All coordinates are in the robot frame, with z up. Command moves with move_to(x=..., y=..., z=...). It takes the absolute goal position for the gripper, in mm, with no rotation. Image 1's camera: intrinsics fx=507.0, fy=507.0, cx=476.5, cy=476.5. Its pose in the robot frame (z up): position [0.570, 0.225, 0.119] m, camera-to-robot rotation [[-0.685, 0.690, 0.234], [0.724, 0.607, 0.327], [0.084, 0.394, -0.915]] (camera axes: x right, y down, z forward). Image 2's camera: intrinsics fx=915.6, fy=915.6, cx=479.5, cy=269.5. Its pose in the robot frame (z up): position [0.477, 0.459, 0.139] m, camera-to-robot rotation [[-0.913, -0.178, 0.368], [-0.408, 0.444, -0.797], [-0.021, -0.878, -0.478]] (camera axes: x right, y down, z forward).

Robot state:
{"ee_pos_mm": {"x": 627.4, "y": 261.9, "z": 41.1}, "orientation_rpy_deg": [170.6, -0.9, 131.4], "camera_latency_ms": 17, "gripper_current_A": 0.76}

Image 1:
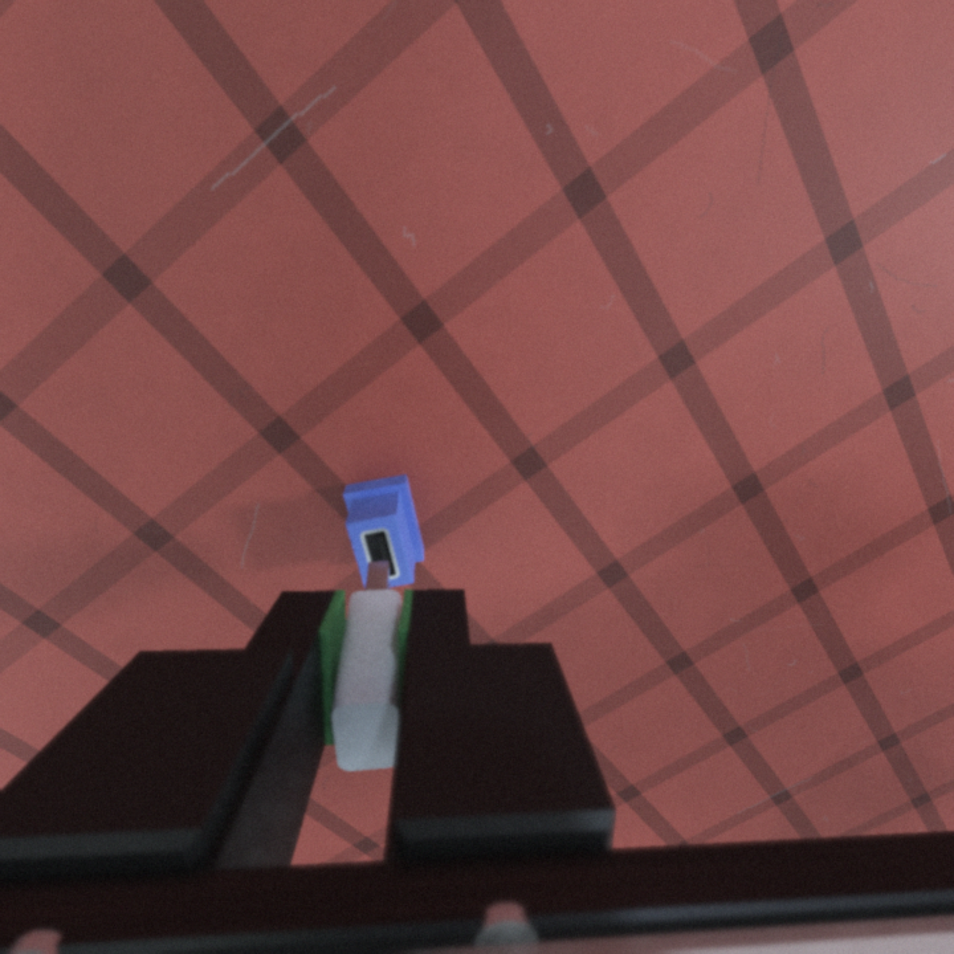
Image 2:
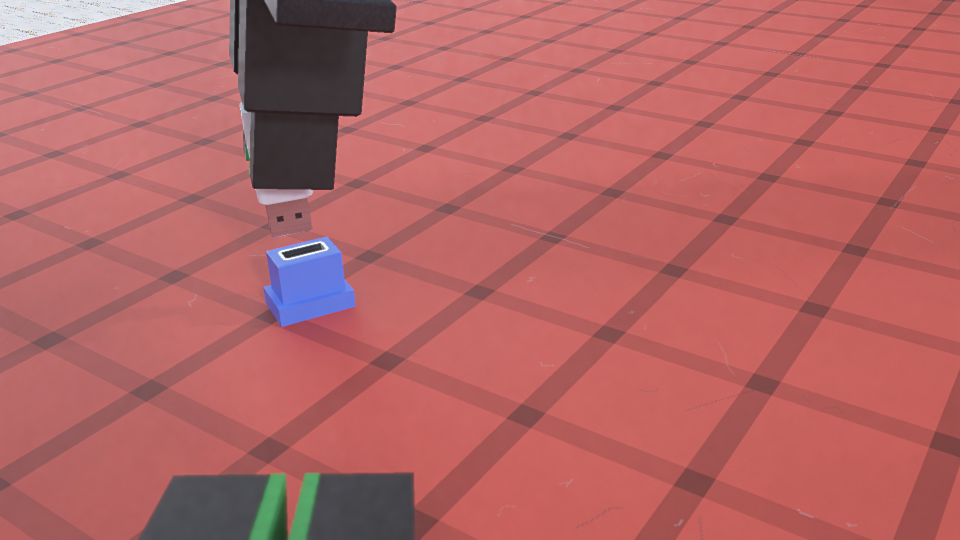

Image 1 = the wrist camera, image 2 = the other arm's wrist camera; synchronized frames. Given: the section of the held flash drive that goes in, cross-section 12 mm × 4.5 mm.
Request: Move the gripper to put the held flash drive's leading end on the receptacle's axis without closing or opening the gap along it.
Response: move_to(x=625.6, y=259.8, z=41.1)
